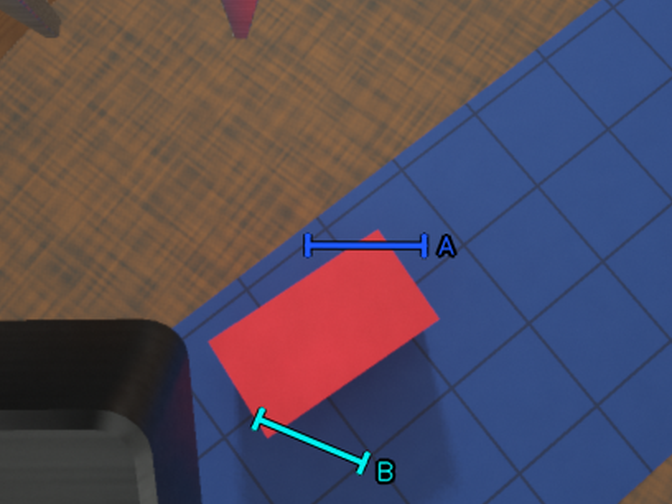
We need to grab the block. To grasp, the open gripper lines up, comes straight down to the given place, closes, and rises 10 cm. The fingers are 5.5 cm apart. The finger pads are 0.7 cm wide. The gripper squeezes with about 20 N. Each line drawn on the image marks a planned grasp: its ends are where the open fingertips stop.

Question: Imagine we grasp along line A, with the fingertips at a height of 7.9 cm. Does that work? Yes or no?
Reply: No
